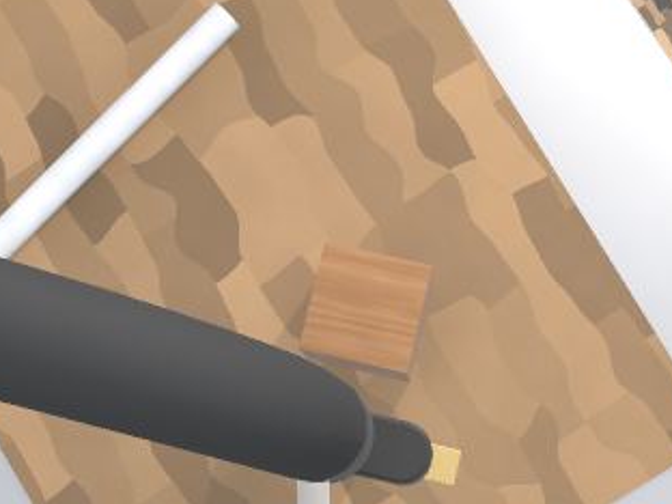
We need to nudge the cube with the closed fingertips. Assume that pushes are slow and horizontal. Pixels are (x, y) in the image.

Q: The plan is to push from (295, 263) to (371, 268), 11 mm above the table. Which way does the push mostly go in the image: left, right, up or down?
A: right

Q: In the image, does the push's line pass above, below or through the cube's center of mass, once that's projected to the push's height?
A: Above it

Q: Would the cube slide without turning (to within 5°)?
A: No.
